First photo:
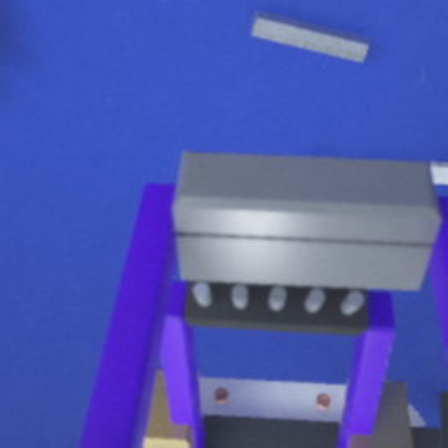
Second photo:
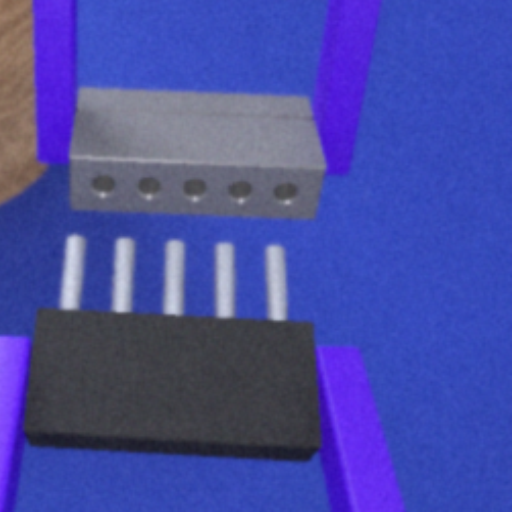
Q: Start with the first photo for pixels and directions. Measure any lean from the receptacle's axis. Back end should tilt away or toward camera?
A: toward
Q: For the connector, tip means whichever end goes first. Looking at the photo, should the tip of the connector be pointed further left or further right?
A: It should be pointed further left.
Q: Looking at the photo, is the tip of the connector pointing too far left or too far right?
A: It's pointing too far right.
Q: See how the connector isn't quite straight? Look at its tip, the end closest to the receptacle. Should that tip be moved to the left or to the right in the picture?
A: Left
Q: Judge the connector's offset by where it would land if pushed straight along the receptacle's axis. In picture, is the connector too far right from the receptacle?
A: No
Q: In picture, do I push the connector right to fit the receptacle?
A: Yes
